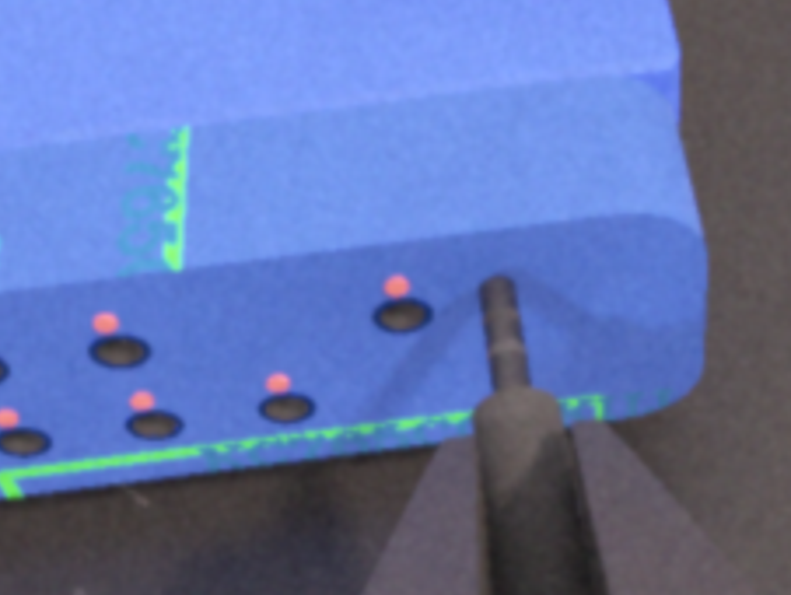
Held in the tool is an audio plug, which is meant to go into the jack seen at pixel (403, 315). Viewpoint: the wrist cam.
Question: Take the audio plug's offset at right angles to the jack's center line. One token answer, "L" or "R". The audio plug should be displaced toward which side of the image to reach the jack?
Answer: L
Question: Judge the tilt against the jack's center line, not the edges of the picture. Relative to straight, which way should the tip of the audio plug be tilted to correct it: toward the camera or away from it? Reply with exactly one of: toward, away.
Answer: toward
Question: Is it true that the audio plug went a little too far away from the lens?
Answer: No
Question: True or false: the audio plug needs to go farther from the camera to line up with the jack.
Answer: True
